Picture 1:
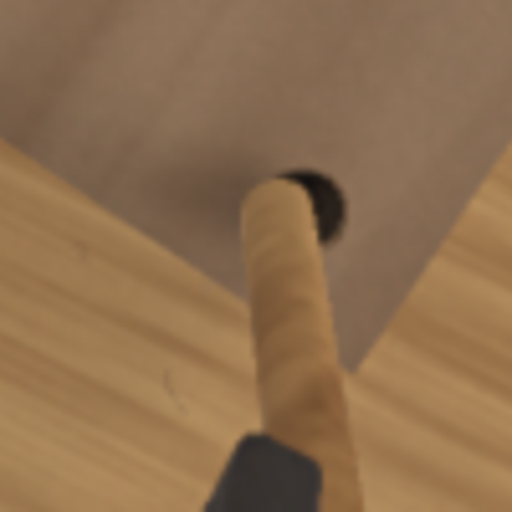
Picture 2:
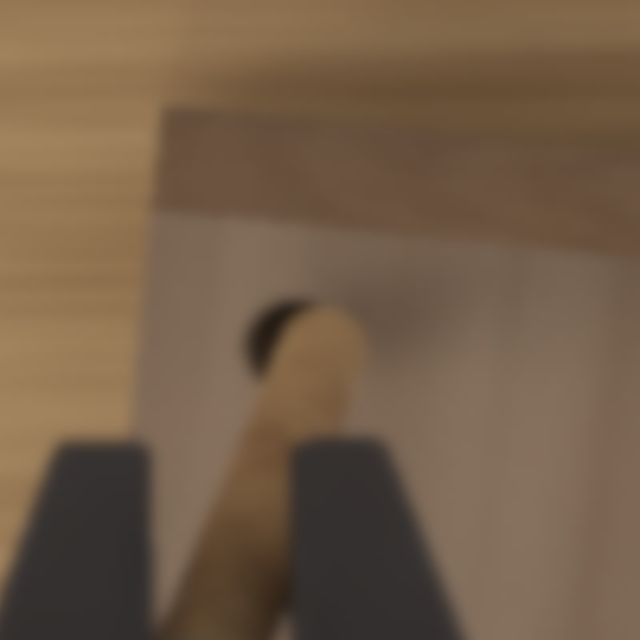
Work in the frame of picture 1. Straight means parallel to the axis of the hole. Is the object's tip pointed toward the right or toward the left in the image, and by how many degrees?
Toward the left, 8°

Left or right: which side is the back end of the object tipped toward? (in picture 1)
Right

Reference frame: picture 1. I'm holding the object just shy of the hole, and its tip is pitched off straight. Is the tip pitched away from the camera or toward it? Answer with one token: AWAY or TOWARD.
TOWARD

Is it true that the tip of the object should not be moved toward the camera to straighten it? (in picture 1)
Yes

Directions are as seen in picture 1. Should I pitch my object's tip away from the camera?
Yes.

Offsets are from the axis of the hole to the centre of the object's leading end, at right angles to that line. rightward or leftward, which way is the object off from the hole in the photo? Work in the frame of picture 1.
leftward

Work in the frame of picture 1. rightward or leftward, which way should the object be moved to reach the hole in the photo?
rightward

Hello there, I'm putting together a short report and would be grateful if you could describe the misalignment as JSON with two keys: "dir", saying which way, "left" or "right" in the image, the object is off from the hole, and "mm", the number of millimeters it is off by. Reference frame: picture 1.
{"dir": "left", "mm": 2}
